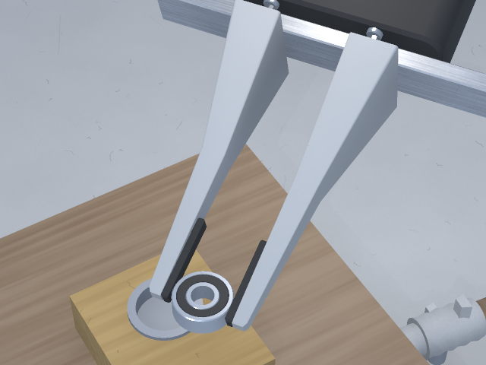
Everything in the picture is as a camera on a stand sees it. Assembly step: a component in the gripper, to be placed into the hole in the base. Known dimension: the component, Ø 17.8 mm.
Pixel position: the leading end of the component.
(203, 307)
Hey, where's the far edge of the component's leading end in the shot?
(201, 283)
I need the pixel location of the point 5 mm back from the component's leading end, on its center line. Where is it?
(202, 297)
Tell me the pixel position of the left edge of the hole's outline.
(135, 308)
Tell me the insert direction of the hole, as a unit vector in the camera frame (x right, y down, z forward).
[0.00, 0.67, 0.74]
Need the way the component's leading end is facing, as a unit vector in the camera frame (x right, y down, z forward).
[0.00, 0.67, 0.74]
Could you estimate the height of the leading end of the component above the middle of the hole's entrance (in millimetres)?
17.6 mm
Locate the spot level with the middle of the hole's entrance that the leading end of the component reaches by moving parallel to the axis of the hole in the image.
(204, 342)
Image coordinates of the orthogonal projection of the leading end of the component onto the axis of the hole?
(162, 271)
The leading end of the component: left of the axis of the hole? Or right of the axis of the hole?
right
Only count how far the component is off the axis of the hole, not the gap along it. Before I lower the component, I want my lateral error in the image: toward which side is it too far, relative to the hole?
The right.
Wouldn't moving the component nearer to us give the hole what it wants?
No
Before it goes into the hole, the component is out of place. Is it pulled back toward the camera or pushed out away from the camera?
Pulled back
